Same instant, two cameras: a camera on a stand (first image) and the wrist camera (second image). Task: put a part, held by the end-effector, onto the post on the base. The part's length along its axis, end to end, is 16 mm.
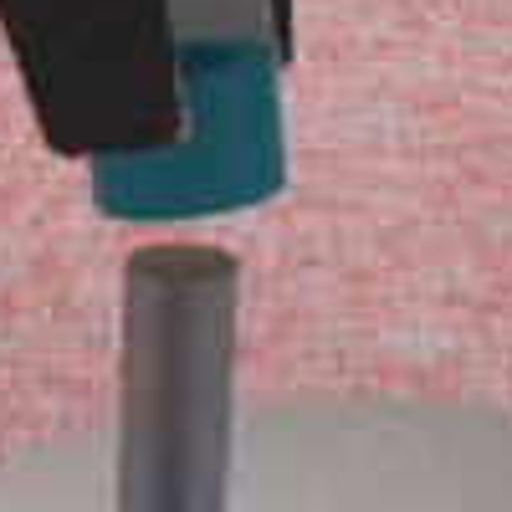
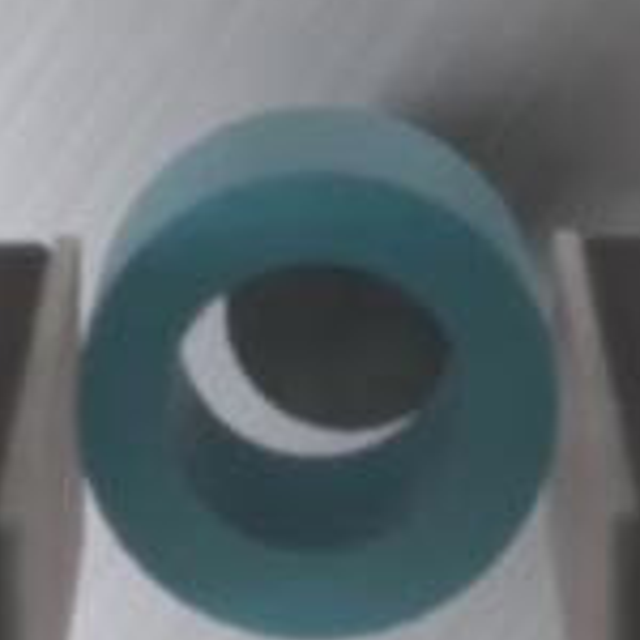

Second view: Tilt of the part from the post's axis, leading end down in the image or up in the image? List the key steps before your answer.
Leading end at (317, 322)
10 mm back along its center line: (317, 374)
If it were straight, that would be at (313, 342)
The difference has a component of 32.4 px down in the image
At about 19.47 px/mm, that's 32.4 / 19.47 = 1.7 mm
Its rear end leans asin(1.7 / 10) = 10° that way, so its leading end points up in the image
=> Up
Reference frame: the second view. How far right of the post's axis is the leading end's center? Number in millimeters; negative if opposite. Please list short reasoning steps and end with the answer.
Leading end at (317, 322), post at (349, 305)
Gap along the axis ≈ 8.1 mm
Pushed straight on, it lands at (320, 306)
Its miss has a component of 29.3 px left
Scale that way ≈ 17.53 px/mm
Offset = 29.3 / 17.53 = 1.7 mm
=> -1.7
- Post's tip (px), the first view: (182, 261)
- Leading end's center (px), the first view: (190, 193)
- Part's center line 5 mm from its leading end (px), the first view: (185, 153)
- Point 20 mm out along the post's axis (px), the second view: (345, 345)
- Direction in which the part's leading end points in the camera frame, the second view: [-0.04, -0.12, 0.99]
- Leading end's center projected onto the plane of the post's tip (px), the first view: (187, 257)
